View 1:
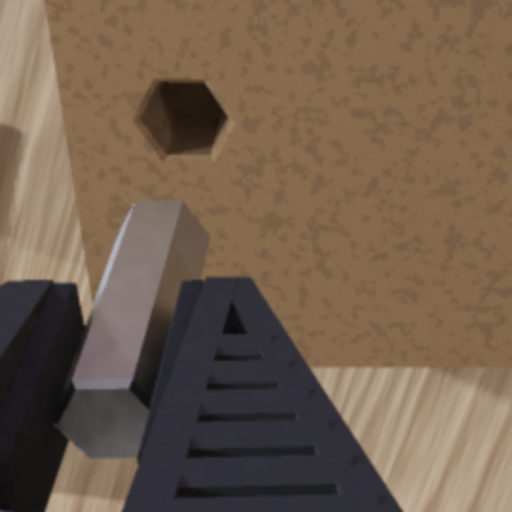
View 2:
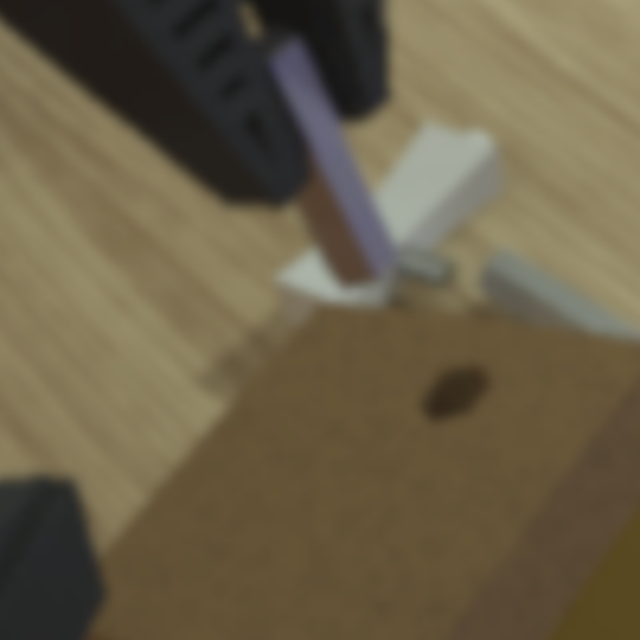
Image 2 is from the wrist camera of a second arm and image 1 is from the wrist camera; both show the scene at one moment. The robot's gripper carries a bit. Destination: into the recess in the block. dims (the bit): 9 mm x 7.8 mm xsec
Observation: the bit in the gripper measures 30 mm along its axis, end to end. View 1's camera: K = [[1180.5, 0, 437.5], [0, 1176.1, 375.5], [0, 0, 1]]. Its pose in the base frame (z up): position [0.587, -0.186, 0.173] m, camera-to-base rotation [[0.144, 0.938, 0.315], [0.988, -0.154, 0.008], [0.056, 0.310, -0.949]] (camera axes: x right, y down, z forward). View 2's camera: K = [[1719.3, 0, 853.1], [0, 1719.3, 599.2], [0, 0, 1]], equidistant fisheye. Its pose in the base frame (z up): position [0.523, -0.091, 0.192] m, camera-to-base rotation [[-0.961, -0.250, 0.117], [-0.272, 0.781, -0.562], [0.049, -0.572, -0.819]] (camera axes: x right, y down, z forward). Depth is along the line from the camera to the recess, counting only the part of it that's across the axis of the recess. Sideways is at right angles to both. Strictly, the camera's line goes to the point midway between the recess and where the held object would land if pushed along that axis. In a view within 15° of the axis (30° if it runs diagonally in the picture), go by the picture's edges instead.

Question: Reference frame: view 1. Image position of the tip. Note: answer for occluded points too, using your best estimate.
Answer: (164, 234)
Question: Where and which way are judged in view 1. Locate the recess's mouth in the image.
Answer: (184, 121)
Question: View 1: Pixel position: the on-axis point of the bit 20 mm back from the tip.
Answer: (131, 349)
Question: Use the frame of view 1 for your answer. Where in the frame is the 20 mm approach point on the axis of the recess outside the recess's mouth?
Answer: (157, 206)
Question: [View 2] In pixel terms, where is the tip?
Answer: (366, 269)
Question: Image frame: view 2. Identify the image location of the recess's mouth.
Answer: (450, 392)
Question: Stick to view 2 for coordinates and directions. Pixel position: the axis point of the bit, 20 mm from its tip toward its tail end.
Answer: (295, 126)
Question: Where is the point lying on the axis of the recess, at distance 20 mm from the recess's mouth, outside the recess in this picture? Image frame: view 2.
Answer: (385, 260)
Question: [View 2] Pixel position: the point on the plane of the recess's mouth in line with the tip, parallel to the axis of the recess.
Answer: (427, 389)
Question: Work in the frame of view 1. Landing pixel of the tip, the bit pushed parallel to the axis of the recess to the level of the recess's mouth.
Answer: (188, 153)
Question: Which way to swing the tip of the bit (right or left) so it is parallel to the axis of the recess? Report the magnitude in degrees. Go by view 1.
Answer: 0°
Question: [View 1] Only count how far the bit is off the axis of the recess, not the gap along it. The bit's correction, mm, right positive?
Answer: -1 mm
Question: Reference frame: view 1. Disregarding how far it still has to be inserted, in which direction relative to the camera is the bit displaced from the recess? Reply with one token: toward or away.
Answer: away
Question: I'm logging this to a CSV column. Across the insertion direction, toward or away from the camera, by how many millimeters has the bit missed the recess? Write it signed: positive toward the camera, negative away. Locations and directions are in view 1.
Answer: -4
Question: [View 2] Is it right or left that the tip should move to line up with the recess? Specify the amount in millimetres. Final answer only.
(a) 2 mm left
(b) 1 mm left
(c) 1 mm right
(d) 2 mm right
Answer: d
